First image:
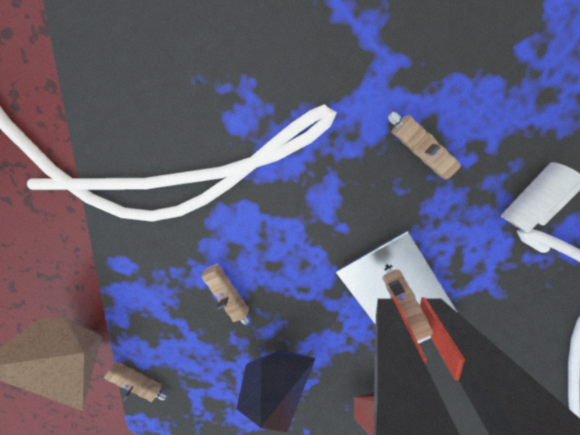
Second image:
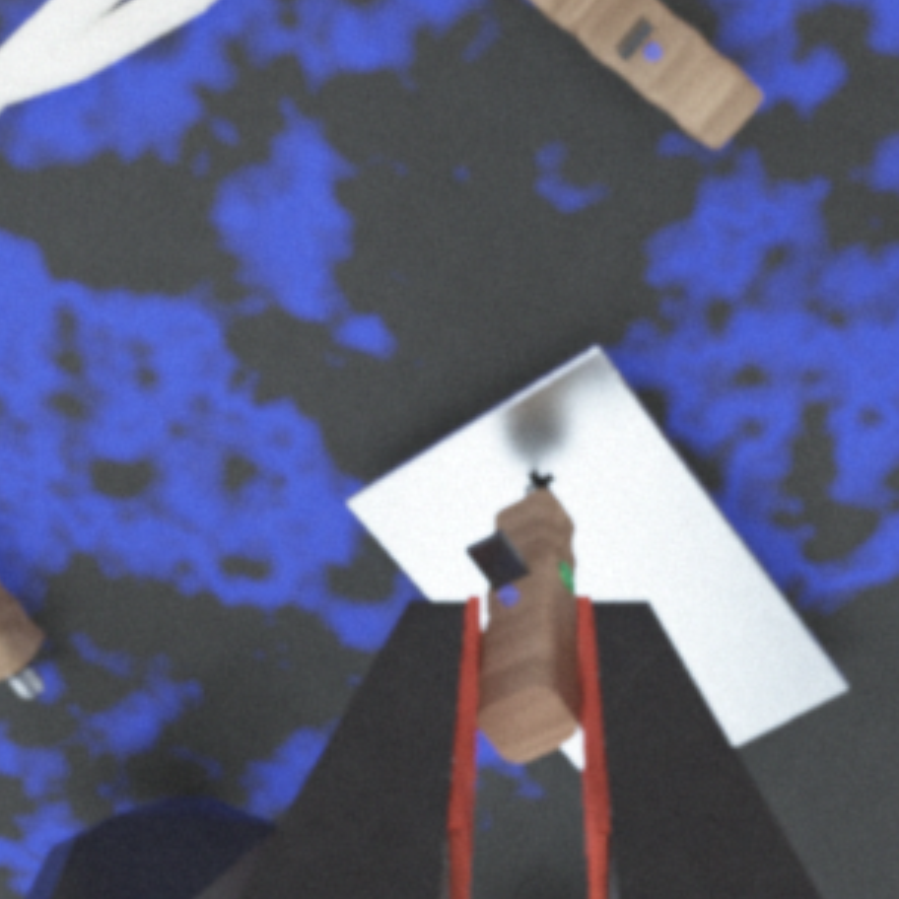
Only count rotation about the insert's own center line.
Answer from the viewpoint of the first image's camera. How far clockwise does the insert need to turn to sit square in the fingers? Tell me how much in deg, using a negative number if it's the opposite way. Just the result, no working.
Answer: 31

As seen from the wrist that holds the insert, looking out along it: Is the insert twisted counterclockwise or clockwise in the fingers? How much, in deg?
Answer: Counterclockwise, 31°

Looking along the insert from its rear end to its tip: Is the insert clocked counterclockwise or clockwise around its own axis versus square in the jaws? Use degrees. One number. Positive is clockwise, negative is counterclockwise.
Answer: -31

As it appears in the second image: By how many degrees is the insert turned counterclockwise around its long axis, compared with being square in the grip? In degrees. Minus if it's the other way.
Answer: 31
